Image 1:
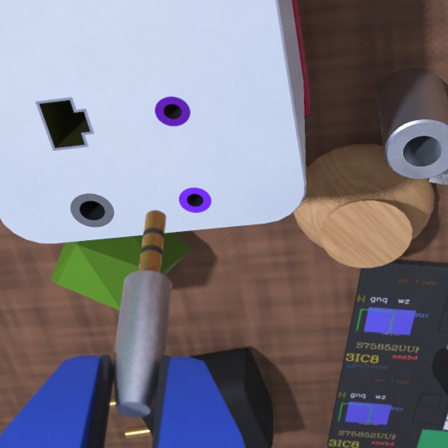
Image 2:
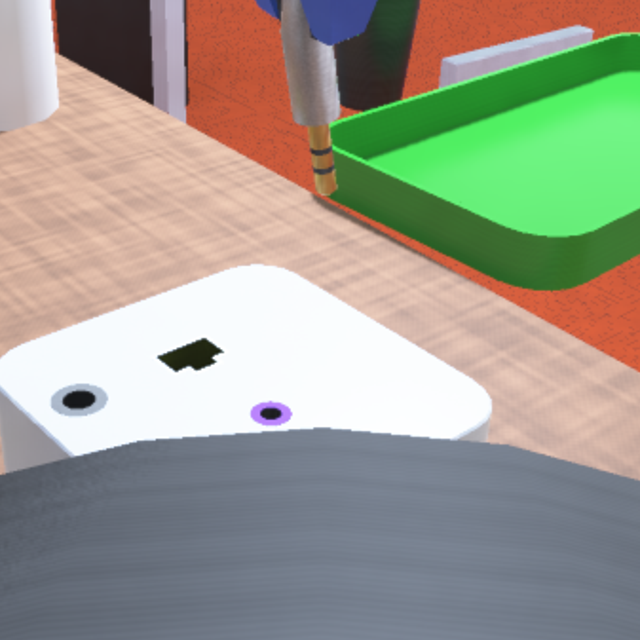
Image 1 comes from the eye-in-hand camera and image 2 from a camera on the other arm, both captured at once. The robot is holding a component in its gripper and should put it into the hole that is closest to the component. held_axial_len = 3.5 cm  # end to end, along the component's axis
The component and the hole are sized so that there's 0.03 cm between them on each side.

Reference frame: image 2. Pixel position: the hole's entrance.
(271, 413)

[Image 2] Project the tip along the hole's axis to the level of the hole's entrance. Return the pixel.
(316, 407)

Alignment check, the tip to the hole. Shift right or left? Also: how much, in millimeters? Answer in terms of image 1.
0.7 mm left

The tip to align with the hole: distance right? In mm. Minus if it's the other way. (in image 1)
-0.7

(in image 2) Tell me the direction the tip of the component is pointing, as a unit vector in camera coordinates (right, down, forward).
[0.11, 0.78, 0.62]

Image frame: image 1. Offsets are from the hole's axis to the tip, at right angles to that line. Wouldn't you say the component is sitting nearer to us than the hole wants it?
Yes

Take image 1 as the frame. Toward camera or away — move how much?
8.5 mm away from the camera.

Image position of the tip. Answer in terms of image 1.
(156, 214)

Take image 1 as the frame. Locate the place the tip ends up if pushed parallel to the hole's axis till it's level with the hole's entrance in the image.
(182, 79)

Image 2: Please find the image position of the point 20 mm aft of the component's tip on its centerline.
(312, 79)

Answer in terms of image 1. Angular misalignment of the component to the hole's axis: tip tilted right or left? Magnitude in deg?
3.2 degrees left

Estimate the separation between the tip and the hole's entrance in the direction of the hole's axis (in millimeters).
43.7

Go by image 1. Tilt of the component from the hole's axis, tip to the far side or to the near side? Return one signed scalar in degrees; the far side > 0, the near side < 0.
-10.7

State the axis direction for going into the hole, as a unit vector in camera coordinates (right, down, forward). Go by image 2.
[-0.04, 0.85, 0.52]

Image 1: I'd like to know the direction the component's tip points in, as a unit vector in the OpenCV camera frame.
[0.04, -0.74, 0.68]

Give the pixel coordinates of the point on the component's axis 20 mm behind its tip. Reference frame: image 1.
(144, 316)

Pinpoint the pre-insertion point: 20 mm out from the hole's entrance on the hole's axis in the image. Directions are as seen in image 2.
(273, 319)

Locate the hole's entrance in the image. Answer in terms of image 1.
(172, 111)

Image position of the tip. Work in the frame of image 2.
(326, 191)

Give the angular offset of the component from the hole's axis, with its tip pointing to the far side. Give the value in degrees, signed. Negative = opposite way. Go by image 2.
6.8

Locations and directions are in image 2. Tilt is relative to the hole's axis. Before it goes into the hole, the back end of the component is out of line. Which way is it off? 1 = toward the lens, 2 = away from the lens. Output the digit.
1
